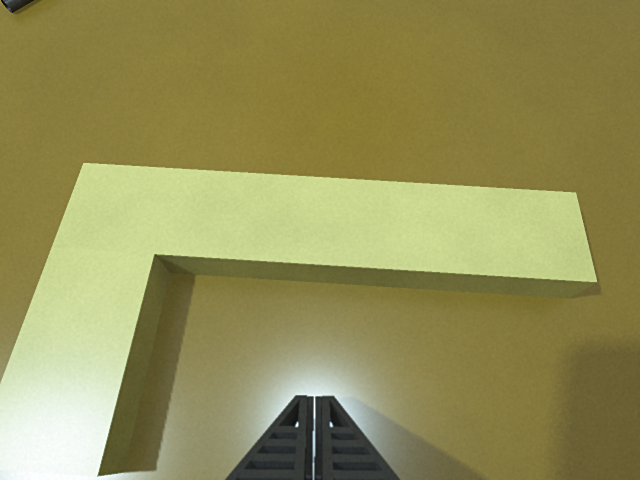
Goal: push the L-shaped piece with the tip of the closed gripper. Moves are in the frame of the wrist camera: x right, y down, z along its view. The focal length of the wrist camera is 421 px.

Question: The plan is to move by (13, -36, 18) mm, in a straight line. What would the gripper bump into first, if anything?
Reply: The L-shaped piece

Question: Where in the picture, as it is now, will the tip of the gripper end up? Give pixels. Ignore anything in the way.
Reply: (358, 256)

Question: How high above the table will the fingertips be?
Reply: 8 mm
